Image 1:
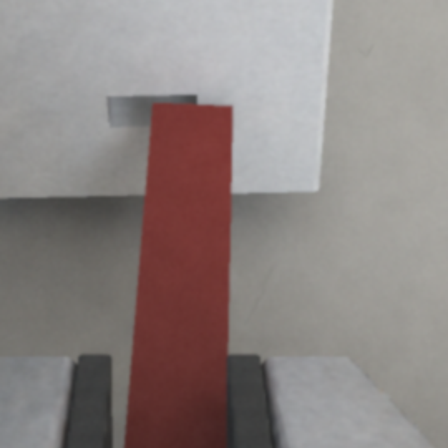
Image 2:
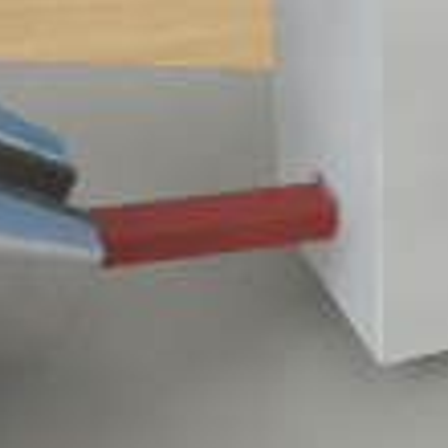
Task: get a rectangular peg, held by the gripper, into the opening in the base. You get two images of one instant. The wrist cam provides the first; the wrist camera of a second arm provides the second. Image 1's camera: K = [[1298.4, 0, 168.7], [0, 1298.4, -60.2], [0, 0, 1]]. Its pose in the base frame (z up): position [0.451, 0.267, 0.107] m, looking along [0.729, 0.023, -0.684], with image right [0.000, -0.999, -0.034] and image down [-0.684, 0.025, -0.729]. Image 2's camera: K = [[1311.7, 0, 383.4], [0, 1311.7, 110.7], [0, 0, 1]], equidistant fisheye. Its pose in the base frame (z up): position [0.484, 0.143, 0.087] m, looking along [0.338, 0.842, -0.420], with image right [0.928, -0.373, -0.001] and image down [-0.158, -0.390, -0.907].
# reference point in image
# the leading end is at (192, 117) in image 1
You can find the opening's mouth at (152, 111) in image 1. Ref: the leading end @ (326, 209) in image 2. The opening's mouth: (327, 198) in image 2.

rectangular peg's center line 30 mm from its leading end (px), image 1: (176, 423)
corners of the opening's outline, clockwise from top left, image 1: (106, 96), (197, 94), (198, 125), (109, 127)
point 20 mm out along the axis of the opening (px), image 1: (150, 302)
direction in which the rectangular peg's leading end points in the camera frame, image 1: [0.05, -0.66, 0.75]
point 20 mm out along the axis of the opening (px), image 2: (163, 229)
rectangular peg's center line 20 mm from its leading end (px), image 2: (155, 231)
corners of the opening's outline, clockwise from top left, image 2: (315, 166), (339, 197), (340, 231), (316, 199)
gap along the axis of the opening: 1.4 mm
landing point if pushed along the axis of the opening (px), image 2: (338, 207)
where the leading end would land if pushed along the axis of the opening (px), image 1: (192, 104)

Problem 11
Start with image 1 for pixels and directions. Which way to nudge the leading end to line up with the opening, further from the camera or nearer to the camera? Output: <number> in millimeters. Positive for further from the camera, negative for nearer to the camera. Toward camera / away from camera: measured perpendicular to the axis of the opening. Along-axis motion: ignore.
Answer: 0.9

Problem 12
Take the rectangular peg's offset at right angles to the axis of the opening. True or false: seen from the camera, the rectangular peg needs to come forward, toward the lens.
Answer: False

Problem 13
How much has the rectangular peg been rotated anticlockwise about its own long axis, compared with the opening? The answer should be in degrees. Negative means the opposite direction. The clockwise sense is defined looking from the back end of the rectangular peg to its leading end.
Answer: -2

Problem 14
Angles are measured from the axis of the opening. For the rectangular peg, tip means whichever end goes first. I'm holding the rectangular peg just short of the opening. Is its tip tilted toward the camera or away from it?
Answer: Away from the camera.

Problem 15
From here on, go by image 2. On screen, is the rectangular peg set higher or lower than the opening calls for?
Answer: lower

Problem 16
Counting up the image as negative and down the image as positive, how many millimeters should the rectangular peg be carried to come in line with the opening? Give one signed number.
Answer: -1.2 mm
